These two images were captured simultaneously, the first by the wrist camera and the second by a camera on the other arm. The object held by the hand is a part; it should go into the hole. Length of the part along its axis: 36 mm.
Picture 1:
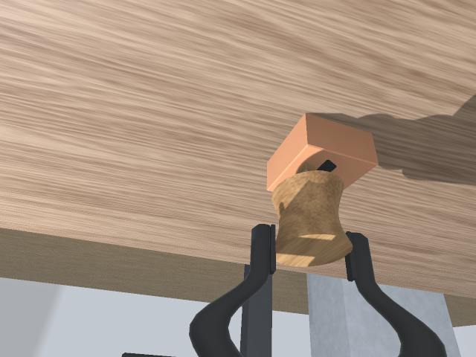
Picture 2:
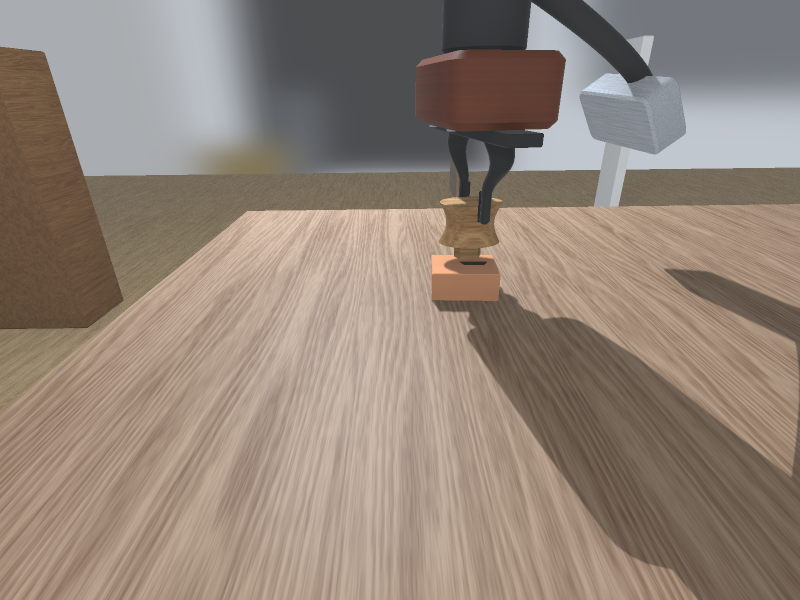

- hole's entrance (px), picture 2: (473, 263)
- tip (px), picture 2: (467, 257)
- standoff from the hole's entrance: 0.0010 m
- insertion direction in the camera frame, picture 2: [0.01, 0.90, 0.43]
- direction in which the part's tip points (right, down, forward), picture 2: [0.01, 0.90, 0.43]
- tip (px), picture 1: (304, 173)
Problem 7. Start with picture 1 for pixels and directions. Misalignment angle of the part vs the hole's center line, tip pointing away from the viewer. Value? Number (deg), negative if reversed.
0
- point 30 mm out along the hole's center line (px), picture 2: (476, 216)
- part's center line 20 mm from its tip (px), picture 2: (469, 227)
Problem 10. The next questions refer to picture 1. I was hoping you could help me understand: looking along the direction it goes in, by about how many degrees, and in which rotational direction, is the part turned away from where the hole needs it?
7° counterclockwise
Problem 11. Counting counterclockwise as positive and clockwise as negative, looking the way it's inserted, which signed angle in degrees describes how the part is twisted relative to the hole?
7°
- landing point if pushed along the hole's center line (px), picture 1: (304, 171)
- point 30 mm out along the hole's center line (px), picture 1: (329, 236)
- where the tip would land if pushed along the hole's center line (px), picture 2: (467, 259)
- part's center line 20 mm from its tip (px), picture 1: (307, 214)
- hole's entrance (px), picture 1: (322, 171)
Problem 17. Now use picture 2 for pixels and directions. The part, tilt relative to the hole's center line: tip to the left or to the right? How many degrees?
0°
